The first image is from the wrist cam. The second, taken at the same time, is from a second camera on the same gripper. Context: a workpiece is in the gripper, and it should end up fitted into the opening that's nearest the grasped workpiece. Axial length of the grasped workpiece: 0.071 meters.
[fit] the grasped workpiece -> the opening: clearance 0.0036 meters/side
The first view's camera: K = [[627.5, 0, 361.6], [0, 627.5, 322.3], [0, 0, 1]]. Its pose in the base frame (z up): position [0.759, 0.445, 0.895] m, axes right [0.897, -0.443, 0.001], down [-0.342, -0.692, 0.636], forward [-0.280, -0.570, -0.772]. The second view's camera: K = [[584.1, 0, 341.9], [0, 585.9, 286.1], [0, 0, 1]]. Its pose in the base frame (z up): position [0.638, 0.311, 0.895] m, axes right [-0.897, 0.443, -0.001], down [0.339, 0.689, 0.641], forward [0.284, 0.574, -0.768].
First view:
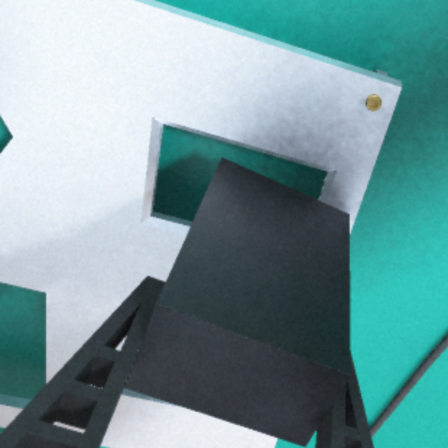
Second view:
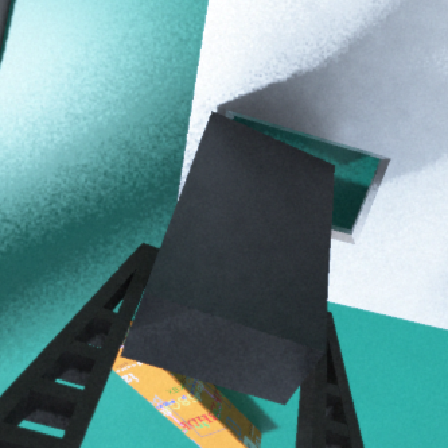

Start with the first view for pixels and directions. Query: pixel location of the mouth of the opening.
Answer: (235, 197)

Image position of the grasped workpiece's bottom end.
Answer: (272, 218)

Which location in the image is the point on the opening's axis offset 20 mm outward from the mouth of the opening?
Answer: (223, 236)

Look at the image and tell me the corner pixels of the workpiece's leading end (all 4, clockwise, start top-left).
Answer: (221, 156), (349, 213), (318, 273), (196, 223)

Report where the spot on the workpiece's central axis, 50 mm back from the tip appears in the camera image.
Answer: (250, 320)

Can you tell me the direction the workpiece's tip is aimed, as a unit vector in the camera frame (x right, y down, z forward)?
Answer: [-0.02, -0.58, 0.82]

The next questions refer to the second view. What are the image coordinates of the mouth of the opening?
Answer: (296, 182)

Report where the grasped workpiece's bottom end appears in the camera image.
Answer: (261, 167)

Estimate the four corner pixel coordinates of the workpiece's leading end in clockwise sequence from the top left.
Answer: (211, 110), (335, 165), (305, 217), (189, 170)

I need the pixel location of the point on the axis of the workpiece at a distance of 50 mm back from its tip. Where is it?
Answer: (236, 285)

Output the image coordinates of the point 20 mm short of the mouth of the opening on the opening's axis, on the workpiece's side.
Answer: (292, 219)

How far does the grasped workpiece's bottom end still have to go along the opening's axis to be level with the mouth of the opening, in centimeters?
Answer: 0.13 cm

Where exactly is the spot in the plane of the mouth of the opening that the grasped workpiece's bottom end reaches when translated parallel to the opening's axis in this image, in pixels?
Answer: (262, 165)

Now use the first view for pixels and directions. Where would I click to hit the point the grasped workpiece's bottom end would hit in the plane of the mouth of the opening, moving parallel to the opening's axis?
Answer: (273, 216)

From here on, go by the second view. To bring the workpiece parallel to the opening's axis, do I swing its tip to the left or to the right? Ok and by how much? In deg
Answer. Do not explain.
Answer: 0°

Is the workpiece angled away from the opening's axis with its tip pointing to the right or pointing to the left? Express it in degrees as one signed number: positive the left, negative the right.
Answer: 0

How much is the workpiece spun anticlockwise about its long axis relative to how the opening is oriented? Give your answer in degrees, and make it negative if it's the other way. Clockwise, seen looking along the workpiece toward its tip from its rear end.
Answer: -9

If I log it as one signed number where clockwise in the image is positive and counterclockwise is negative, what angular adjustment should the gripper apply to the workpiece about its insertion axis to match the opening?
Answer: -9°

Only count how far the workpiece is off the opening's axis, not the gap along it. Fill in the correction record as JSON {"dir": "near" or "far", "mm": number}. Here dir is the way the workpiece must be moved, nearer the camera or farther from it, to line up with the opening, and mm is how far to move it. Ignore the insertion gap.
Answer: {"dir": "far", "mm": 3.5}

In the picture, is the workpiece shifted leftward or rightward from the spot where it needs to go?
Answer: It's shifted leftward.

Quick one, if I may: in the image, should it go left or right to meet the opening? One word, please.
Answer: right

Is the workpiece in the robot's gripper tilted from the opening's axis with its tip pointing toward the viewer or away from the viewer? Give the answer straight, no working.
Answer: toward

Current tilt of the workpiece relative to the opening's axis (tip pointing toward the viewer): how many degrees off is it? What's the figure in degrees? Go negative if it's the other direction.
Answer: 4
